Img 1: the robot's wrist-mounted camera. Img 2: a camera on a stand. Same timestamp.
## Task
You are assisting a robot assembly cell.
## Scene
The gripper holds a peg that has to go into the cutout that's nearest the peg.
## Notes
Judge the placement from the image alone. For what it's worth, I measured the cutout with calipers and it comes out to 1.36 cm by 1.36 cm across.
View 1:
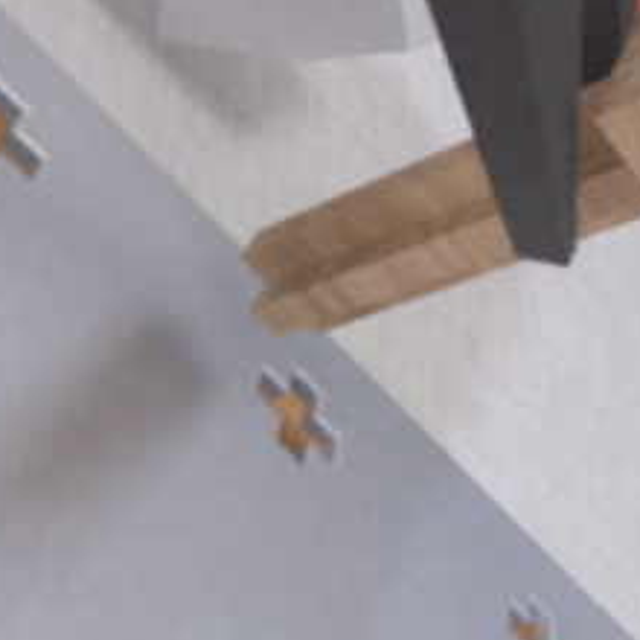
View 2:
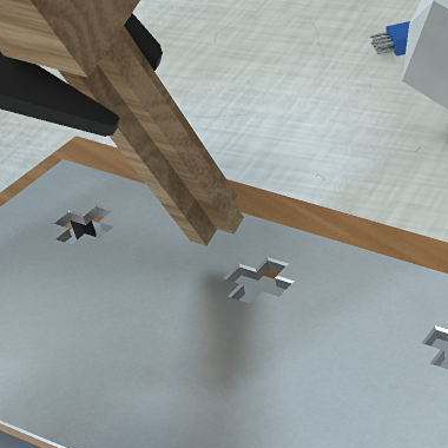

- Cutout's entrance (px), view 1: (301, 416)
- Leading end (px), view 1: (287, 283)
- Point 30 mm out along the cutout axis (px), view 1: (500, 296)
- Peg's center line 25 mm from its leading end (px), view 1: (437, 223)
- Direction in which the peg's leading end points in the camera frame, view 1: [-0.77, 0.25, 0.59]
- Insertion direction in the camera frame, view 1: [-0.82, 0.48, 0.31]
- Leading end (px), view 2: (213, 218)
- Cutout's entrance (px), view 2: (258, 279)
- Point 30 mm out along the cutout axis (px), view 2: (230, 158)
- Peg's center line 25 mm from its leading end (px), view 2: (160, 144)
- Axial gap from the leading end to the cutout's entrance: 8.7 mm
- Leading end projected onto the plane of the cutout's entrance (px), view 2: (222, 250)
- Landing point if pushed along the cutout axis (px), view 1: (232, 318)

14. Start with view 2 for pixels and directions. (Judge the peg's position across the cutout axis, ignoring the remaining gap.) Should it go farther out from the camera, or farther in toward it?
Farther in toward the camera, 12.9 mm.

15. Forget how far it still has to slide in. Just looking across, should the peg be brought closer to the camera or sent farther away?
closer

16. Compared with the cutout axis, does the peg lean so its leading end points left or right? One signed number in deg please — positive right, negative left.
15

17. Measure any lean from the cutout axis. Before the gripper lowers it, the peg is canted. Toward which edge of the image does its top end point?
Left

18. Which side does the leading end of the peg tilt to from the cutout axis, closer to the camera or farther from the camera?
Farther

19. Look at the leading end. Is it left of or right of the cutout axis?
Left

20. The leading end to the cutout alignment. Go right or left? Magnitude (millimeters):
6.1 mm right

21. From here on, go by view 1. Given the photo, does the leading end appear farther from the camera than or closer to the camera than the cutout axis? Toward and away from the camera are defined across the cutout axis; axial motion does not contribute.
Closer

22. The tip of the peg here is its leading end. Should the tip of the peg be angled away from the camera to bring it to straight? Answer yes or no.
no

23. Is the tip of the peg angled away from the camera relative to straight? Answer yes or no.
yes

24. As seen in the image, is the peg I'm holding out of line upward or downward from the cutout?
upward
